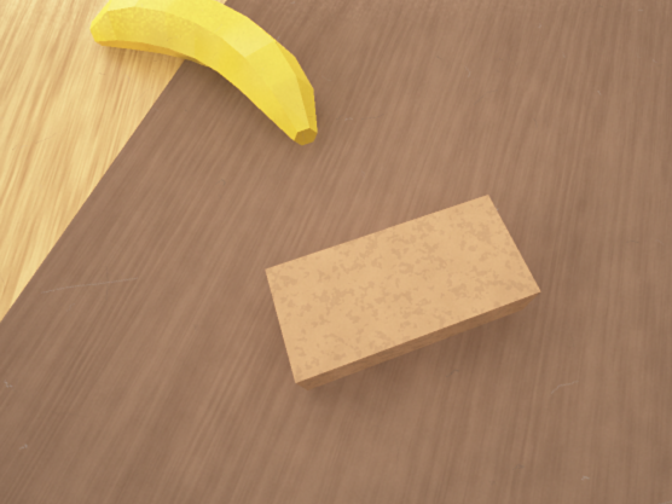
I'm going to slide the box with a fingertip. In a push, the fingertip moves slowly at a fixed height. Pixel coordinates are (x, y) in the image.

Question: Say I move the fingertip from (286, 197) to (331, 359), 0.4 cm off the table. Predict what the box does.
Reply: It slides, and turns counterclockwise by about 45° (seen from above).
